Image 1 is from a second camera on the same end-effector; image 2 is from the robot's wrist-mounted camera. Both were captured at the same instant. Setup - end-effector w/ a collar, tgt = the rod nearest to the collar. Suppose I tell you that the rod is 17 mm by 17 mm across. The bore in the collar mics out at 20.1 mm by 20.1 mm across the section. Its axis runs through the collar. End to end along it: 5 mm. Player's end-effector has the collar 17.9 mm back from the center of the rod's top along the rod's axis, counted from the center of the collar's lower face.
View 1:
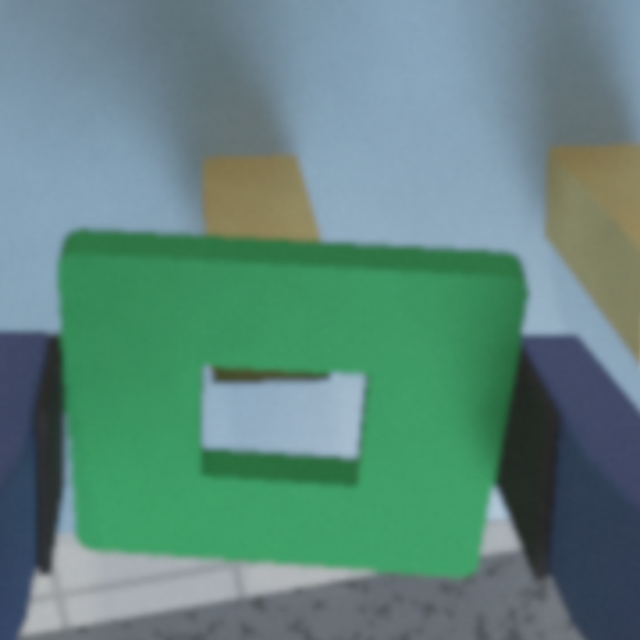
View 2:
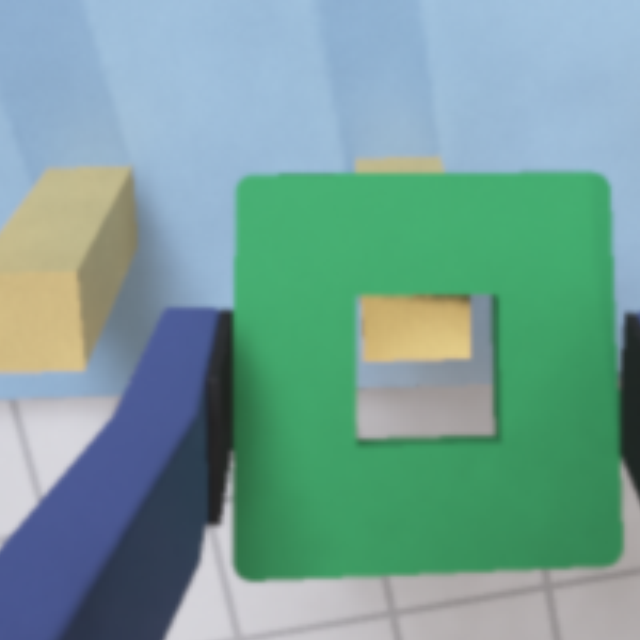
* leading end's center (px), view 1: (282, 398)
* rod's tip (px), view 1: (270, 327)
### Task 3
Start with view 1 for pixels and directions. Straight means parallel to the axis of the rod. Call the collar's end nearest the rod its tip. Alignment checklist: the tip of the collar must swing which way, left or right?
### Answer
left
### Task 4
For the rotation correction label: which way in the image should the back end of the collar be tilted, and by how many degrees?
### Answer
Right, 8°
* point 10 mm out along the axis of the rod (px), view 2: (420, 341)
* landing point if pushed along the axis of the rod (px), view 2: (414, 305)
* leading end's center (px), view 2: (423, 363)
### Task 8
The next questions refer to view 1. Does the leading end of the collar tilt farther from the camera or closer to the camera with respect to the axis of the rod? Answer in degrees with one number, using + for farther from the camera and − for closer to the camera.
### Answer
-18
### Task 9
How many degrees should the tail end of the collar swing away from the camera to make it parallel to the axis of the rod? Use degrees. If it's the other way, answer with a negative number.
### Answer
-18
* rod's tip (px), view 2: (416, 310)
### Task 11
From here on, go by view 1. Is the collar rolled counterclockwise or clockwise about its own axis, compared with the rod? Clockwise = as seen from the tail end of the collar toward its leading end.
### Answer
clockwise
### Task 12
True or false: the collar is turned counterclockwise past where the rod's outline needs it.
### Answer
False
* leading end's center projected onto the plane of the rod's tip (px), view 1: (272, 333)
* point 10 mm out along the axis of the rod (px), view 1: (275, 361)
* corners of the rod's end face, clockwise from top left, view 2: (360, 262), (469, 258), (470, 358), (363, 361)
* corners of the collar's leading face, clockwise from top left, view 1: (61, 225), (526, 250), (471, 547), (81, 520)
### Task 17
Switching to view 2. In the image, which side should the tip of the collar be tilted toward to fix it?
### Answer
Right
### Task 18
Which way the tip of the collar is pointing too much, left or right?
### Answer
It points too much to the left.
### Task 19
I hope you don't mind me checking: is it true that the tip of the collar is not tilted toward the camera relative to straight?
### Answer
Yes
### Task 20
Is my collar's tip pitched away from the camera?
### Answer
Yes.
